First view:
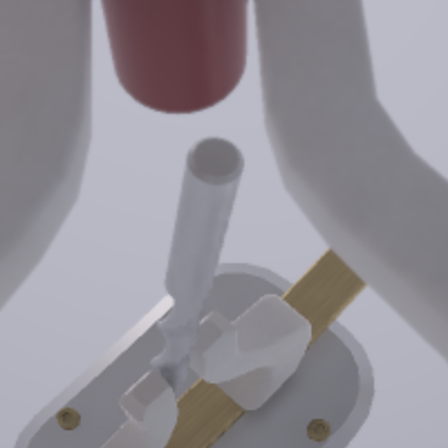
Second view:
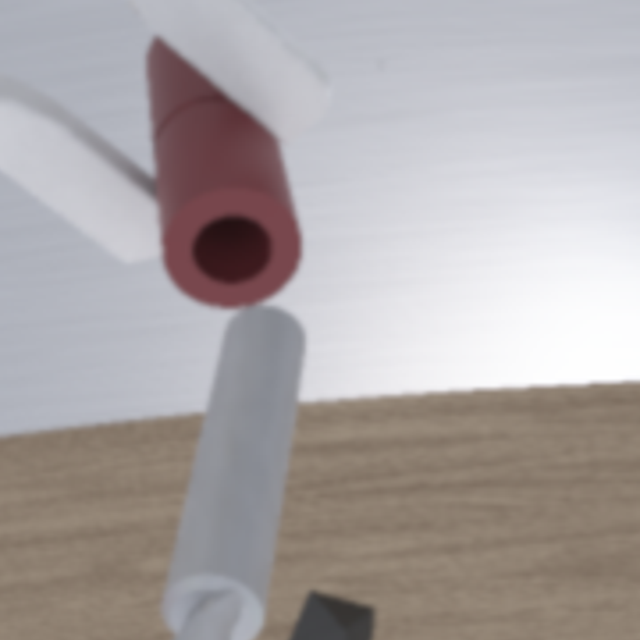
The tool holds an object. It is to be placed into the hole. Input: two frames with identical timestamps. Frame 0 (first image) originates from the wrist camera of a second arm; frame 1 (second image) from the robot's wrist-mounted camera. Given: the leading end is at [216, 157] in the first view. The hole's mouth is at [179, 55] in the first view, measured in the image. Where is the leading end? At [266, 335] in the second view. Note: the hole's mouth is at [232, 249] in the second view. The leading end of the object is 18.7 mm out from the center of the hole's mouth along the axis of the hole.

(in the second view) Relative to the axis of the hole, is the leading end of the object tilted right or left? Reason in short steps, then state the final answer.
Leading end at [266, 335]
30 mm back along its center line: [214, 604]
If it were straight, that would be at [311, 606]
The difference has a component of 96.3 px left
At about 16.93 px/mm, that's 96.3 / 16.93 = 5.7 mm
Its back end leans asin(5.7 / 30) = 11° that way, so its leading end points right
Final answer: right

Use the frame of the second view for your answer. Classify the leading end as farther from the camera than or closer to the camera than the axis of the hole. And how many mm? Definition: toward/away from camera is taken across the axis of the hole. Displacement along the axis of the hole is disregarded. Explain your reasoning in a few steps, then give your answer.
The second view: leading end at [266, 335], hole at [232, 249]
The first view: leading end at [216, 157], hole at [179, 55]
Let g be the gap along the axis, d the offset away from the second view's camera, and s the offset to the right in the second view
s ≈ 1.5 mm
In the second view it looks 6.7 mm out along the axis: 0.49 g + 0.87 d - 0.01 s = 6.7
In the first view it looks 11.1 mm out along the axis: 0.52 g - 0.72 d - 0.46 s = 11.1
Solving: g = 18.7 mm, d = -2.8 mm
Final answer: closer, 2.8 mm

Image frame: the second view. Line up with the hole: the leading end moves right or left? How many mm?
left, 1.5 mm
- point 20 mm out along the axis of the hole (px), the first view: [188, 151]
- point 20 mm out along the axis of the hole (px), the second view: [252, 379]
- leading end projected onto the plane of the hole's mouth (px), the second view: [245, 218]
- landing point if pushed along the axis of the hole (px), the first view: [212, 67]
